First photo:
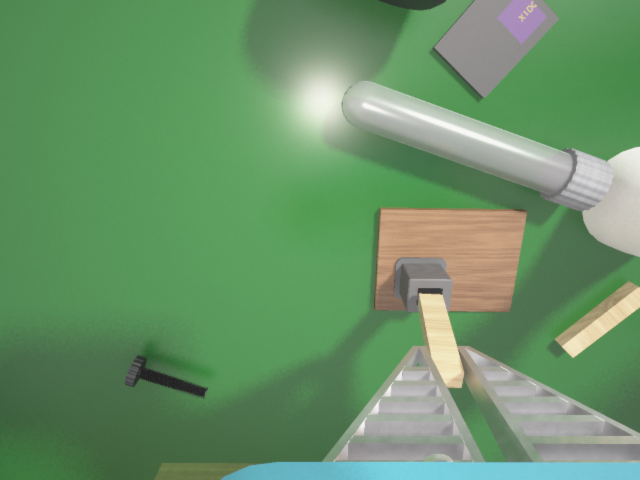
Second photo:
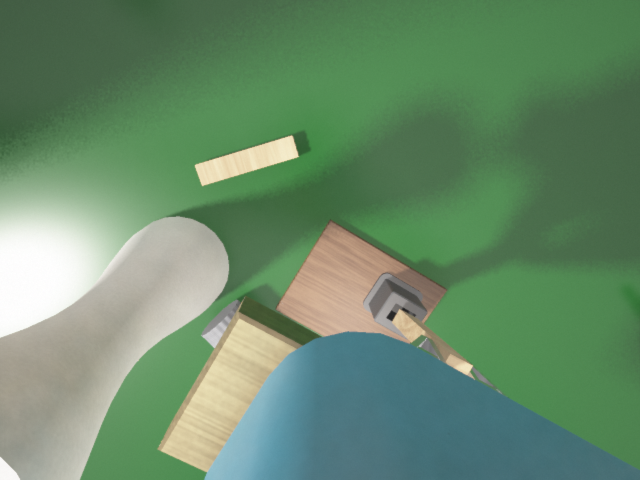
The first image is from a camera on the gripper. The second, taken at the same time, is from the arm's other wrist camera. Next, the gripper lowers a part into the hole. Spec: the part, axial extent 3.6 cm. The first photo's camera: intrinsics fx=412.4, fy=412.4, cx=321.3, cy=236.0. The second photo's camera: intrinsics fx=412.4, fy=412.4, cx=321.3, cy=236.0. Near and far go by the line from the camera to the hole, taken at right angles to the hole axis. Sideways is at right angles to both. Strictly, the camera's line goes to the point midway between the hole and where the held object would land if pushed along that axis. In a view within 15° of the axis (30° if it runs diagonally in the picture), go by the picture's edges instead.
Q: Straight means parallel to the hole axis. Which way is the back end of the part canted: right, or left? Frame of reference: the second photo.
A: It's canted right.
